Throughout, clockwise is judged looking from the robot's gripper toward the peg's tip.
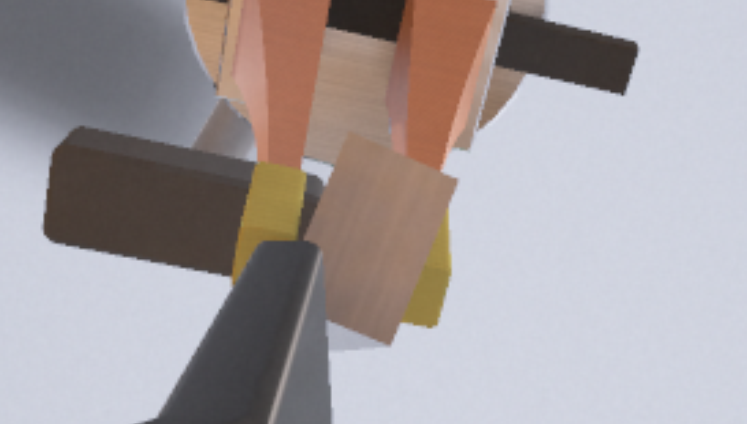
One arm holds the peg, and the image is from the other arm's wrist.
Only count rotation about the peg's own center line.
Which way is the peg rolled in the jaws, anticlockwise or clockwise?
anticlockwise
